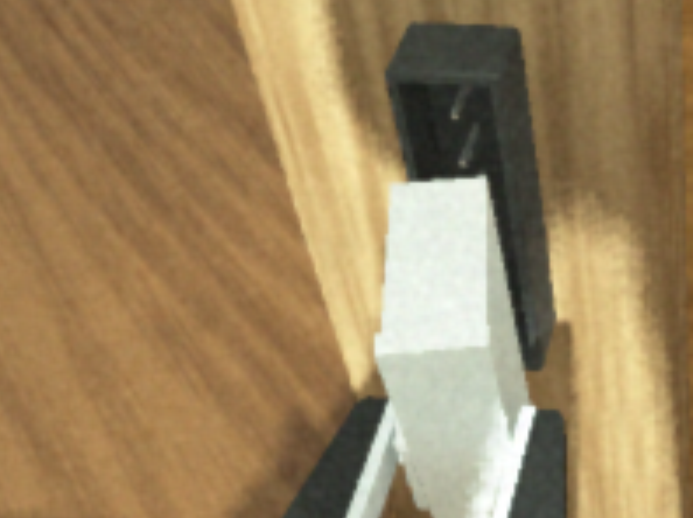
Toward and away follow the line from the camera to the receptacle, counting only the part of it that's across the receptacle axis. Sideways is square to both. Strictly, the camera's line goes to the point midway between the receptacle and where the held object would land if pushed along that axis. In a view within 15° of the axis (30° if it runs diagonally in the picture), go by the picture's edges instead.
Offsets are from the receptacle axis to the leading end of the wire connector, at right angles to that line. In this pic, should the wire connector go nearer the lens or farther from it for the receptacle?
Nearer
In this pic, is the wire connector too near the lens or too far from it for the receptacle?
Too far
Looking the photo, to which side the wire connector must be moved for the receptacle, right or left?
Left
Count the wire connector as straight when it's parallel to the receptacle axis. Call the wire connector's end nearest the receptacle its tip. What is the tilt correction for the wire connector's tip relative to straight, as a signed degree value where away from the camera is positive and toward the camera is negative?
+3°
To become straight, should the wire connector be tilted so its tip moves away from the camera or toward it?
It should be tilted so its tip moves away from the camera.
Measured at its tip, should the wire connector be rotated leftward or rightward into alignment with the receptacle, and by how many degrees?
Rightward, 14°
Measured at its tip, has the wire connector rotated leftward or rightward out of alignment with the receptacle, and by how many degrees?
Leftward, 14°
